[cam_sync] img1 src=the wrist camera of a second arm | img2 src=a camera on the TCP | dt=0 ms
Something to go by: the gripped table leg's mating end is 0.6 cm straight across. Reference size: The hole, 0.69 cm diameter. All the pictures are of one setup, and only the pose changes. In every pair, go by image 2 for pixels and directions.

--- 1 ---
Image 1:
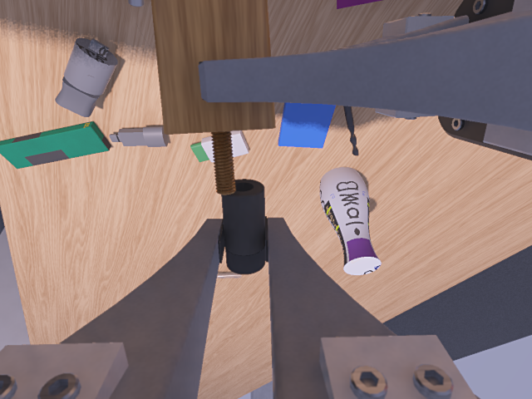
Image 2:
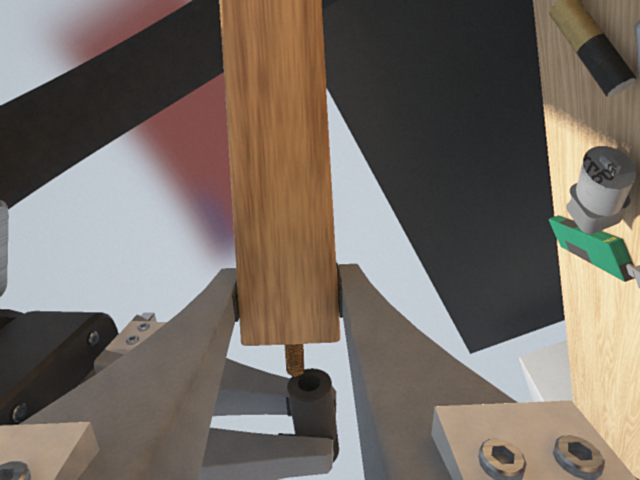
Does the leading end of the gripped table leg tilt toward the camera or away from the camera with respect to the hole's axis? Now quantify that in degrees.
0°

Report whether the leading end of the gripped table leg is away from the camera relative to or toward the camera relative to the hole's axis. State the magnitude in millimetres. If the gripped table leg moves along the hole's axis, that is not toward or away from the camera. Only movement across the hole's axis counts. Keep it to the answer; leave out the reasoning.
Away, 6 mm

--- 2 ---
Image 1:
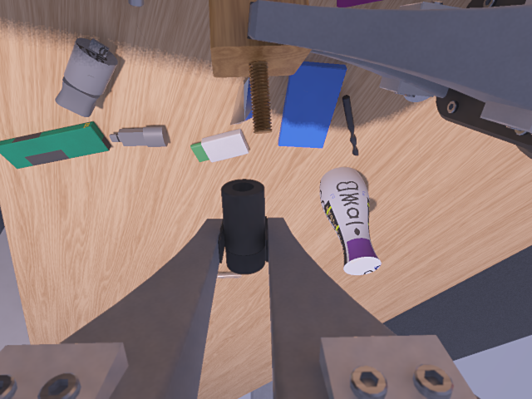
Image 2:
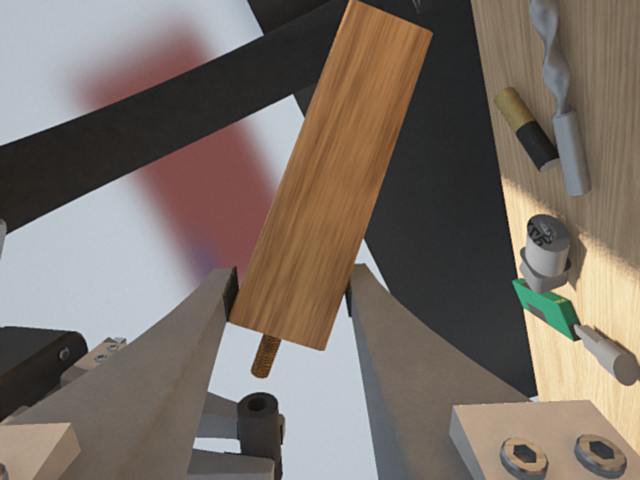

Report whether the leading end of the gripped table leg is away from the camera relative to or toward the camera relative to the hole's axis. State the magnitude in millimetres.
Toward, 7 mm

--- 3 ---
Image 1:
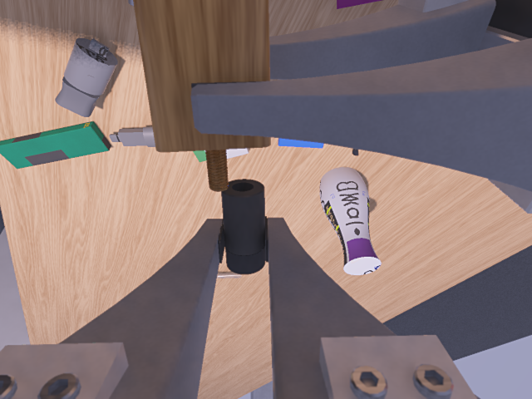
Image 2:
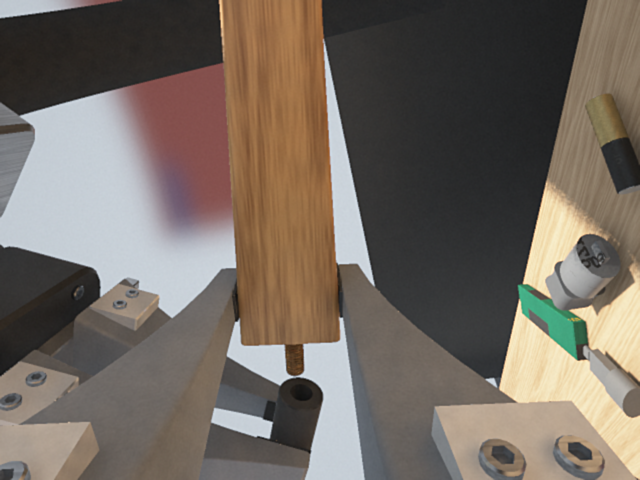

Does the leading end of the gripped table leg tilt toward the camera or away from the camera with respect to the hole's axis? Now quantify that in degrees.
Away, 2°

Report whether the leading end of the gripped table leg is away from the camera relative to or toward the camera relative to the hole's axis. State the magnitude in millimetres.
Away, 7 mm

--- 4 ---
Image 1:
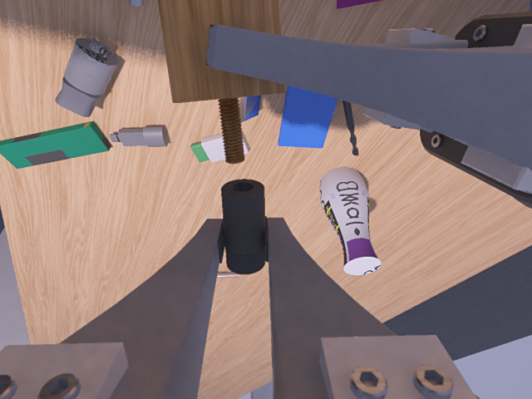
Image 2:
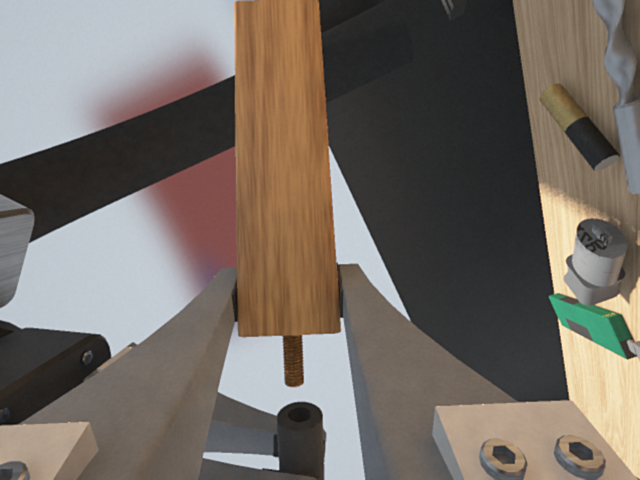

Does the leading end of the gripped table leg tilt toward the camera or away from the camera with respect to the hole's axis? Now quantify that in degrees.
Toward, 3°

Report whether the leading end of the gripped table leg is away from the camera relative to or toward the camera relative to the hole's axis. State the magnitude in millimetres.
Away, 2 mm

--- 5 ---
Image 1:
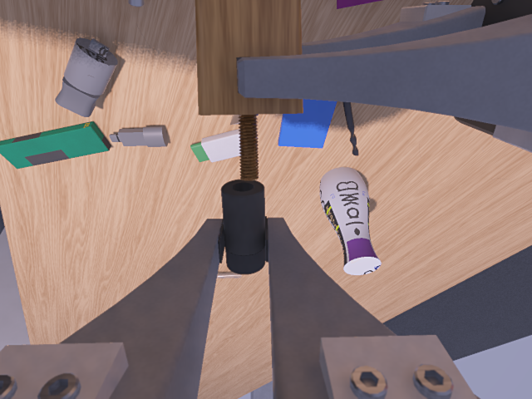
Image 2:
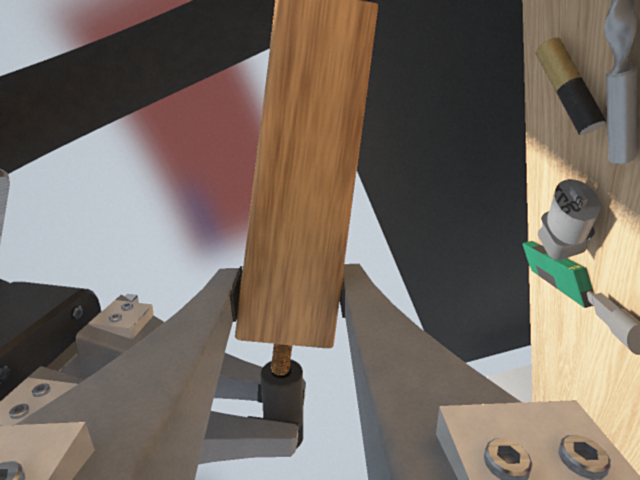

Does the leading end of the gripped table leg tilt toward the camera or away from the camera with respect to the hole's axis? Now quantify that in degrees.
Away, 2°

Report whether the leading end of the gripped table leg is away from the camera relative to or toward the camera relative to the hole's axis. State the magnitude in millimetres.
Toward, 2 mm

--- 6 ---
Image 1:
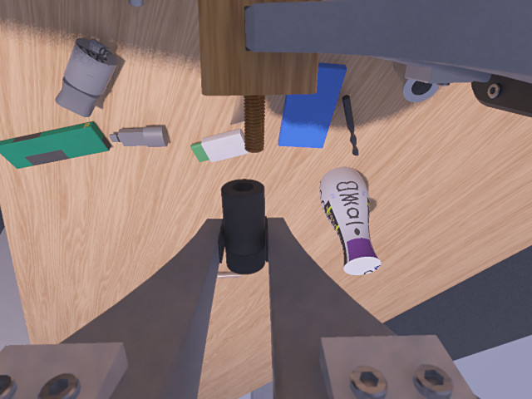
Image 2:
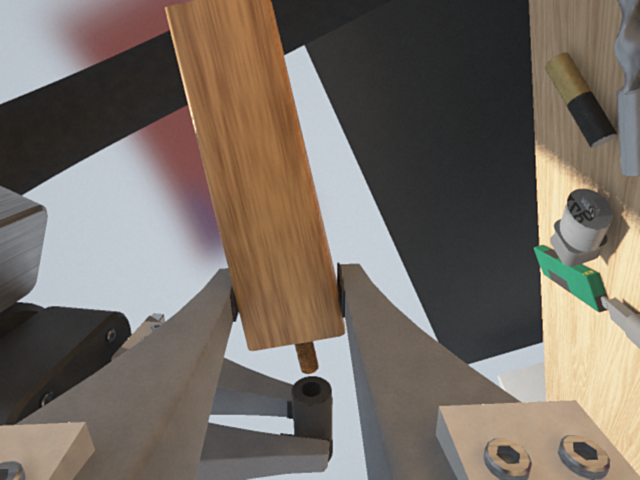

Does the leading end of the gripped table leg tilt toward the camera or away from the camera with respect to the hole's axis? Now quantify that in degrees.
0°

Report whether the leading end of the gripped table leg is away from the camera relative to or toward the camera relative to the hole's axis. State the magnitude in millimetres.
Toward, 4 mm
